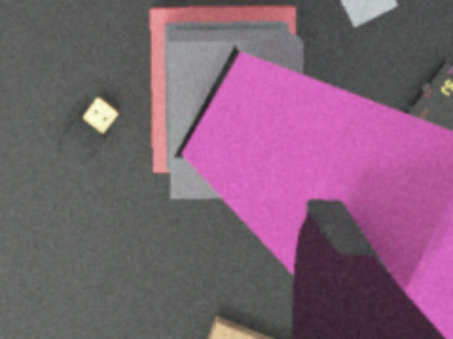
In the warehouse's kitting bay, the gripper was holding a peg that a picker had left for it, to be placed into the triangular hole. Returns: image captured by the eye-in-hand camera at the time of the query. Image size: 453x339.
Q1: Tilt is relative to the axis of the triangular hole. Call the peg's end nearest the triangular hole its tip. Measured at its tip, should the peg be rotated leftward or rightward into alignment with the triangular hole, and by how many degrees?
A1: Rightward, 12°

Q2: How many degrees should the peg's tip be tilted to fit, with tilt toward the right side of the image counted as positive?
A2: 12°

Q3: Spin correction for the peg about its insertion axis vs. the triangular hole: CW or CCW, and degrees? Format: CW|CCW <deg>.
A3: CCW 3
